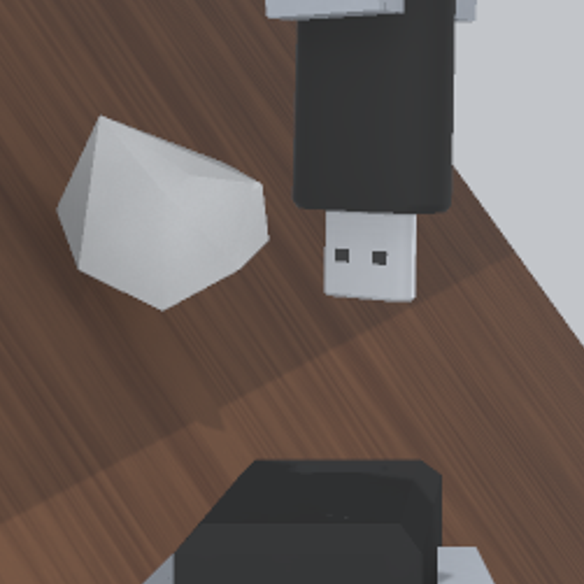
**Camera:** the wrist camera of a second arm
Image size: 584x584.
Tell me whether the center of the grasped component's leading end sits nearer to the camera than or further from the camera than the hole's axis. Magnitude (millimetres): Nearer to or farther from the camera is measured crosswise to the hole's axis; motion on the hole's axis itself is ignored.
nearer, 13 mm

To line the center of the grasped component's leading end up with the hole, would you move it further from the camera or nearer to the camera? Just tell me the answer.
further

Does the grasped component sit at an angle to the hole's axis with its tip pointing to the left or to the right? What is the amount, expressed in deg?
left, 2 degrees

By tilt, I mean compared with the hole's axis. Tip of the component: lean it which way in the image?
Right

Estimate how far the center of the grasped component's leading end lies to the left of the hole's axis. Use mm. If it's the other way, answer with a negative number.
-3

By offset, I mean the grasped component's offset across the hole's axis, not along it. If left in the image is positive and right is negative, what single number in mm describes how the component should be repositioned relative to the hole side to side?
+3 mm

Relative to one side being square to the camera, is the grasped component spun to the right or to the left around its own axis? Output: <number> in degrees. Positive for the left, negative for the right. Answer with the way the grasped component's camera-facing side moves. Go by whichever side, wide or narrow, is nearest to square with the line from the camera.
35

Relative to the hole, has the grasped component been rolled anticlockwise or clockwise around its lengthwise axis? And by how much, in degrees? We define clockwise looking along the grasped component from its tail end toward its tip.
clockwise, 29 degrees

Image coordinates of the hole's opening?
(337, 468)

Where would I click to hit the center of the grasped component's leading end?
(368, 297)

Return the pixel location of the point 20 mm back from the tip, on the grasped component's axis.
(374, 48)

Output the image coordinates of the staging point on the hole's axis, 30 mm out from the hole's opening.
(334, 128)

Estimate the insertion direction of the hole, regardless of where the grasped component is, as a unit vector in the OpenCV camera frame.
[0.01, 1.00, -0.05]

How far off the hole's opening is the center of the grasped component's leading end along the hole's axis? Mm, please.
16 mm

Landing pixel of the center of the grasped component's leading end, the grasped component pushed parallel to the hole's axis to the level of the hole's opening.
(371, 503)
